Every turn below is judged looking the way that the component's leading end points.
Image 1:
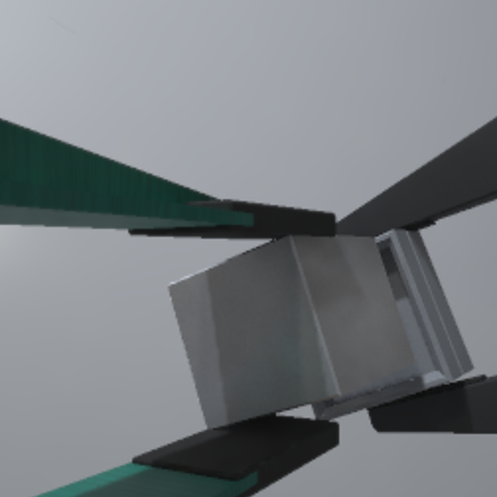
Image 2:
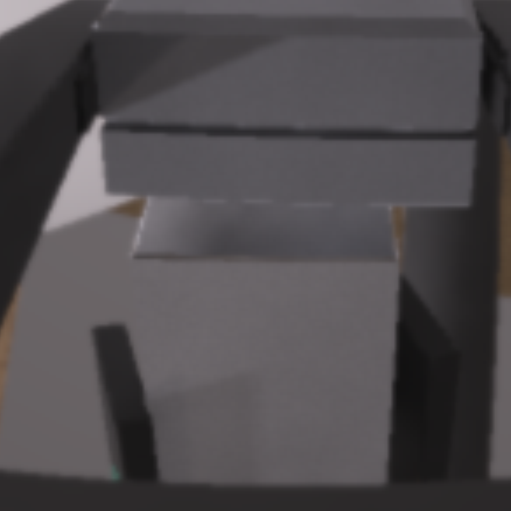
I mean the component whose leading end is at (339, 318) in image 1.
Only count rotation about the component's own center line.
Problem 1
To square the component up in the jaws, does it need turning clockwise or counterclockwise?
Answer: clockwise
